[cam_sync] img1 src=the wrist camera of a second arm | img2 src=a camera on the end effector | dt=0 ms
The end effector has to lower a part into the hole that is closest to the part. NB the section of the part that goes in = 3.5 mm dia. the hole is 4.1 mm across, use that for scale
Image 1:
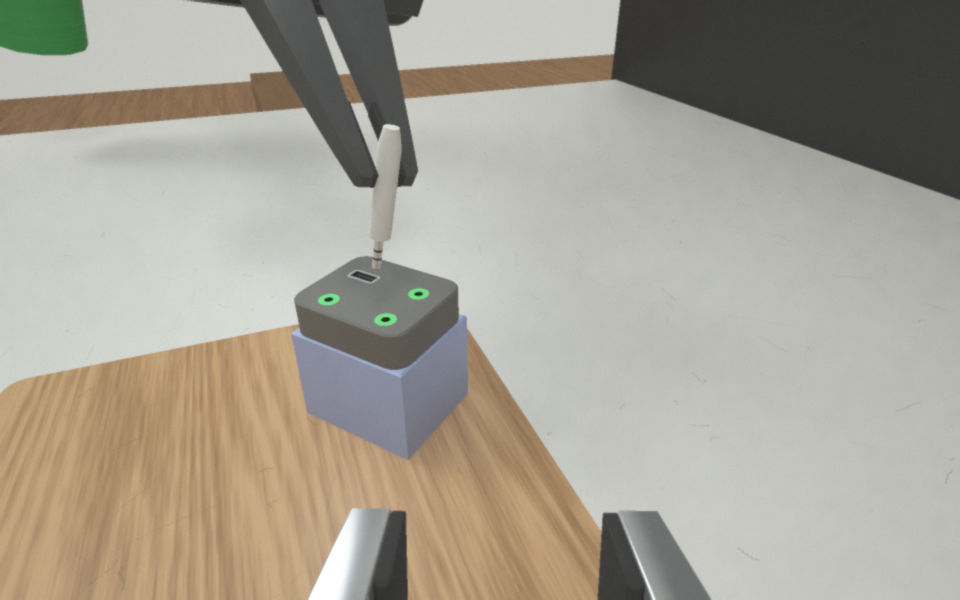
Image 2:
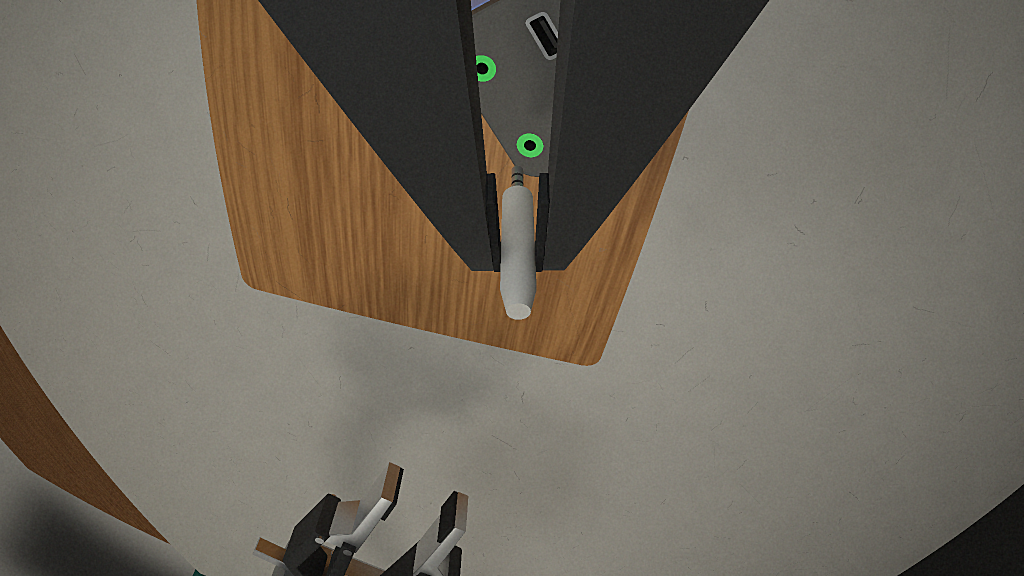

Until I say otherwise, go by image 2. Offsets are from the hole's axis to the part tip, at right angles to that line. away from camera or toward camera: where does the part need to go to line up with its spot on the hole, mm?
away from camera, 3 mm
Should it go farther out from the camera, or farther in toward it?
Farther out from the camera, 3 mm.
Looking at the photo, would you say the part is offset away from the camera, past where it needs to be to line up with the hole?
No
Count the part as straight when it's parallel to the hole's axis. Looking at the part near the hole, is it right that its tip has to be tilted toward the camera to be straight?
No
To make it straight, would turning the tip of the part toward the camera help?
No
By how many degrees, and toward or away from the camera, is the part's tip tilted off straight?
2 degrees, toward the camera.
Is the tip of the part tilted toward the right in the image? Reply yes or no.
no
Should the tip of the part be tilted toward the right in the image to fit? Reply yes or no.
yes
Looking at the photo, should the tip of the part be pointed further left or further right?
It should be pointed further right.
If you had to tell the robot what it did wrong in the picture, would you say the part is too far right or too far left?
I'd say it's too far left.
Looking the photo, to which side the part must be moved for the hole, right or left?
Right
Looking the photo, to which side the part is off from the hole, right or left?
Left
